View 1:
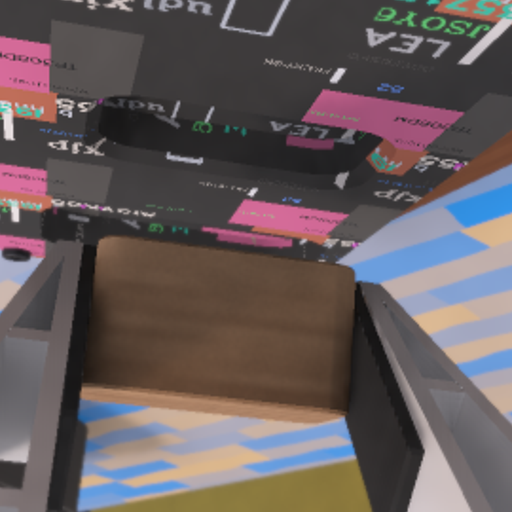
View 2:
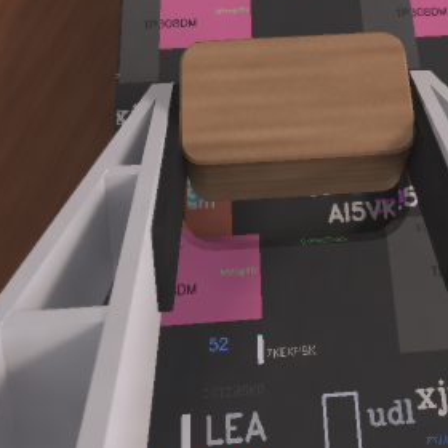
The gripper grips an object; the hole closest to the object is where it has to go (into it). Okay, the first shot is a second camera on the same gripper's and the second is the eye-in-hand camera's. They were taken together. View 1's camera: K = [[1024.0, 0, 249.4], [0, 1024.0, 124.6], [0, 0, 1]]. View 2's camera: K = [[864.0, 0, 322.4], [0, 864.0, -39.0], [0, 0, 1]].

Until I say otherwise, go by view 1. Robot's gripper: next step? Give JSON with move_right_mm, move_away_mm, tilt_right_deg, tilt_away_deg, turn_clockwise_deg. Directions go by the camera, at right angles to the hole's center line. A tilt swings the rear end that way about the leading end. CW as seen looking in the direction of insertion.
{"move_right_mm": 0.3, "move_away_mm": 1.3, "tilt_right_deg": 0, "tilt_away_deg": 0, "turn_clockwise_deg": 0}

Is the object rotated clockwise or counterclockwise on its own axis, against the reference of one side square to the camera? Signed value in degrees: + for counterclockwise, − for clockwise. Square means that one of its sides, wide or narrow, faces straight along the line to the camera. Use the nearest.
-8

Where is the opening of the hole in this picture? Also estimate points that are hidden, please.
(235, 147)

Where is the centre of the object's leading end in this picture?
(221, 264)

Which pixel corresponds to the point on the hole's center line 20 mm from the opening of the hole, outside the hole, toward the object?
(222, 273)

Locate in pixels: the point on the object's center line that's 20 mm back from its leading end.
(208, 403)

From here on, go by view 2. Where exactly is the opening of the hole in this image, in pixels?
(289, 166)

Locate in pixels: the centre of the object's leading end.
(294, 138)

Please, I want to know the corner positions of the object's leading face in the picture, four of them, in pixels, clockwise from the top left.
(193, 92), (387, 81), (400, 188), (193, 201)

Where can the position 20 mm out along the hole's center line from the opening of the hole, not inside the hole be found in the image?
(291, 130)

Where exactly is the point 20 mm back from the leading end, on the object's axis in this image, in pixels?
(296, 95)

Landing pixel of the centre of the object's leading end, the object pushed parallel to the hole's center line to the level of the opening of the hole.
(292, 172)

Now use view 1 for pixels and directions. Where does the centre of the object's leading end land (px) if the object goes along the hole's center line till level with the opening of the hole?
(234, 144)
